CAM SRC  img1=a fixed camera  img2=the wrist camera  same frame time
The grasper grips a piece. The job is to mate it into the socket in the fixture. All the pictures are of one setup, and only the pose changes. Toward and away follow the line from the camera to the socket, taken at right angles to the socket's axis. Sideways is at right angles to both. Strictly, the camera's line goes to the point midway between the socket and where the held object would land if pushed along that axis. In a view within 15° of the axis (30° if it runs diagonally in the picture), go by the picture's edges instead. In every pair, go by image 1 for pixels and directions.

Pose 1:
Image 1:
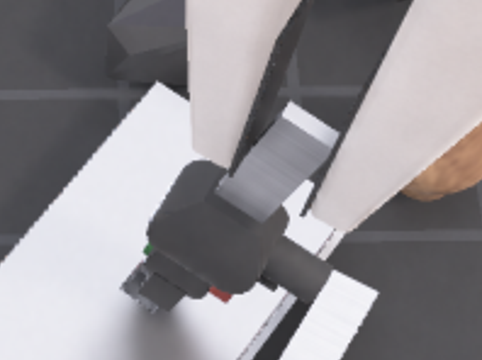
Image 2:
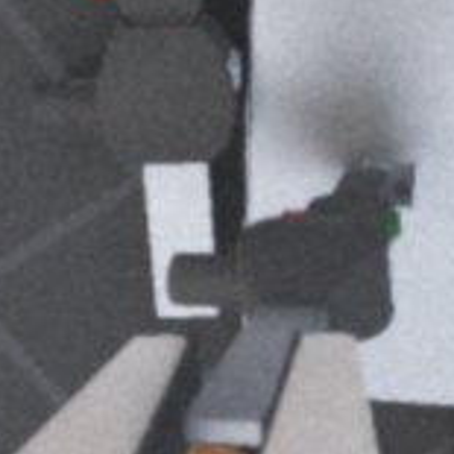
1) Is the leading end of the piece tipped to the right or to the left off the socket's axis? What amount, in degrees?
left, 10°

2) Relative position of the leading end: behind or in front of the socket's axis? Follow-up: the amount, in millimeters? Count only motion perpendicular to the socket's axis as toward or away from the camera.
in front, 0.6 mm

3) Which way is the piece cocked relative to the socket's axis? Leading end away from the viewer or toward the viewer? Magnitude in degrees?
away, 1°

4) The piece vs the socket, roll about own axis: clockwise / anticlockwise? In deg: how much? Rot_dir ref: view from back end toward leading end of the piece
anticlockwise, 7°

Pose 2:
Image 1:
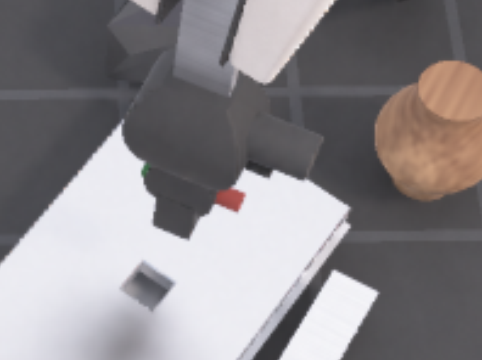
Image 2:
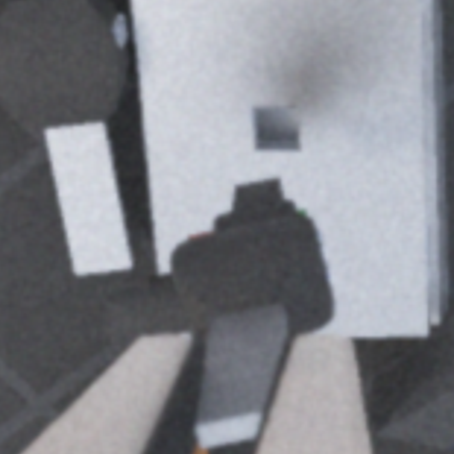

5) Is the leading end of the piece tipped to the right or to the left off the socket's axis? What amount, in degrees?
right, 5°

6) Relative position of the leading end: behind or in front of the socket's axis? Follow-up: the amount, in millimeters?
behind, 3.9 mm

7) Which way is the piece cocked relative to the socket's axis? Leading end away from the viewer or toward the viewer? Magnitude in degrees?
toward, 2°

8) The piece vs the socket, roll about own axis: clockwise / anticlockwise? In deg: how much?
anticlockwise, 10°

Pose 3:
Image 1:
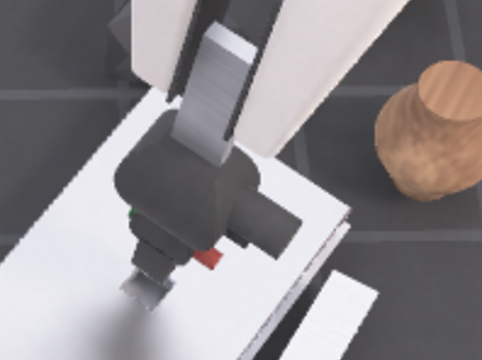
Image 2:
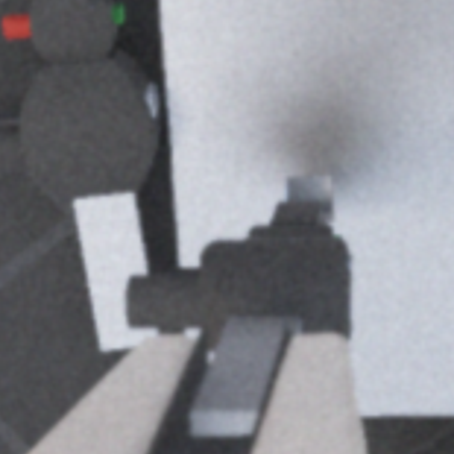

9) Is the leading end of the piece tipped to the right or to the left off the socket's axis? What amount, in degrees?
0°

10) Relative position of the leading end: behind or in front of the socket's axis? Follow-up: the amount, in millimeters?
0.0 mm

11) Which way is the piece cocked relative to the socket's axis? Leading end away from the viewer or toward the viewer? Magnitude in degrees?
0°

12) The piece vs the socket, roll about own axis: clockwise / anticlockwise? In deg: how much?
0°

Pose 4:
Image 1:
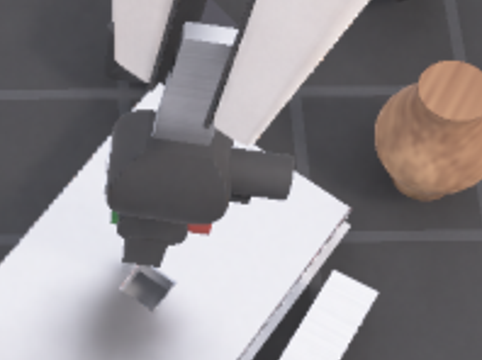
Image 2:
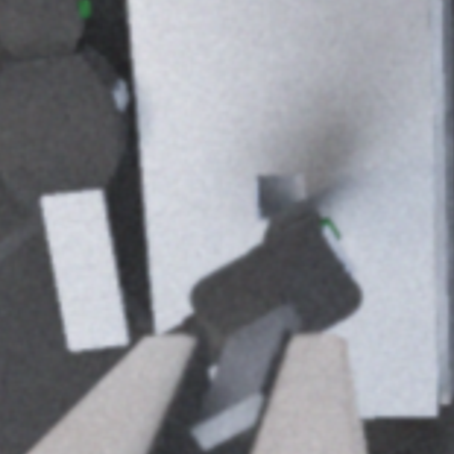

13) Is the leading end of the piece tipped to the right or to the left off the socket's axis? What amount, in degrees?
0°

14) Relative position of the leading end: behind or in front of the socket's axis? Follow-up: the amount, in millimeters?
behind, 3.1 mm

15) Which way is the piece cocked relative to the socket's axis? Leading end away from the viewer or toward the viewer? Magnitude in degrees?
0°

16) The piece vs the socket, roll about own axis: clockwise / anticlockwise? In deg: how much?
anticlockwise, 30°

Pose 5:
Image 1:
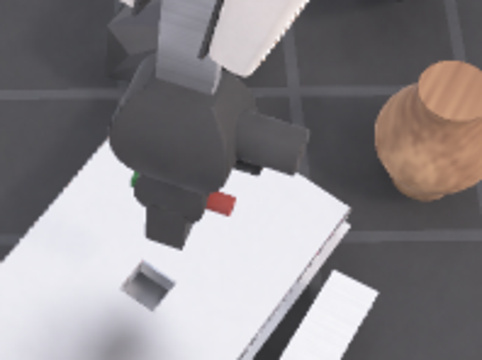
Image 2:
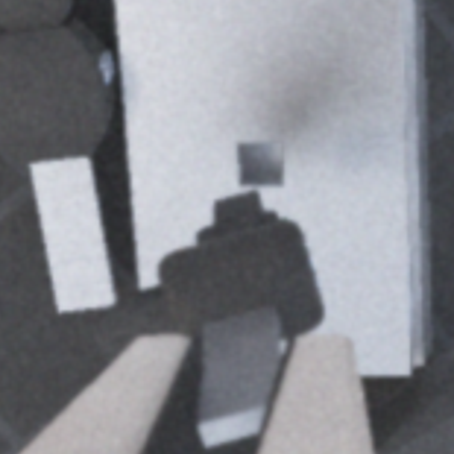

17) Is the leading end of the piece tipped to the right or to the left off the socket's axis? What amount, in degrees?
right, 8°

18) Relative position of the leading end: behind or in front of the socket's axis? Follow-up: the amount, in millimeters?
behind, 1.2 mm

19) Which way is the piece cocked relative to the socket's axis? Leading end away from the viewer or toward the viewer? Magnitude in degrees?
toward, 4°

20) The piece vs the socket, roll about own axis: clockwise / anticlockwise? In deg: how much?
anticlockwise, 13°

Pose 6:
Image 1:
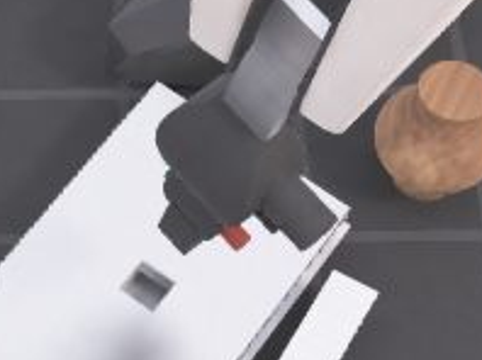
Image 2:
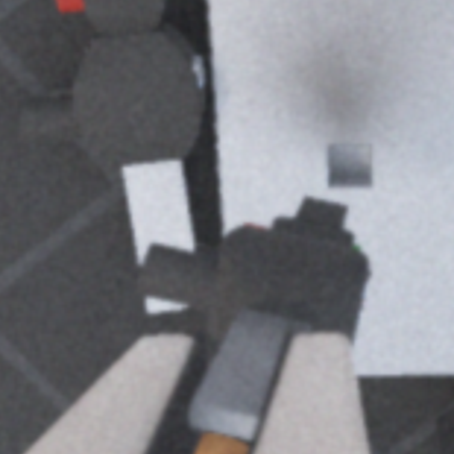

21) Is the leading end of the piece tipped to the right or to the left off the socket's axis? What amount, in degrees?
left, 4°

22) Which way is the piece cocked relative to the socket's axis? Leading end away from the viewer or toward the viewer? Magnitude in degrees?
away, 1°

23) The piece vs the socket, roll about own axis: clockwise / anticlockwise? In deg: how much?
clockwise, 13°
